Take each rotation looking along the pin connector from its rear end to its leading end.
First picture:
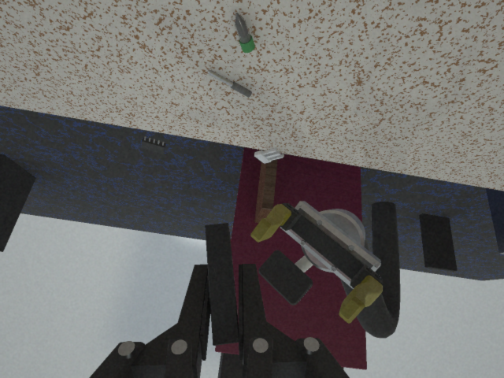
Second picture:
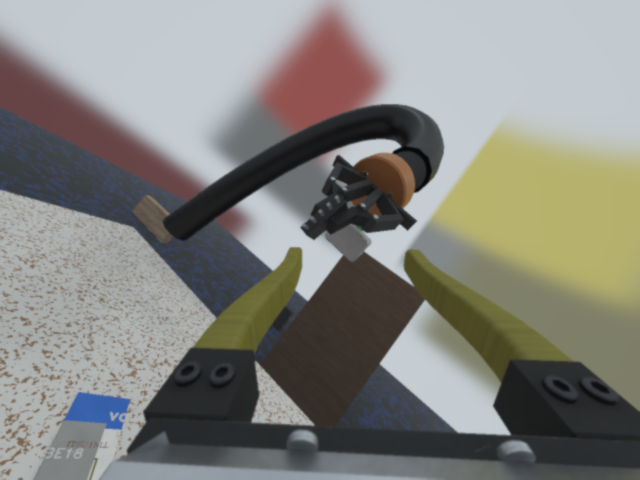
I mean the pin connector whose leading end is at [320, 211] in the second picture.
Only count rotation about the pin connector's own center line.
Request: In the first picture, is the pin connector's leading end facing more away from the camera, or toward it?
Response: Away
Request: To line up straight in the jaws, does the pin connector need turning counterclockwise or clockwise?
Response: Clockwise
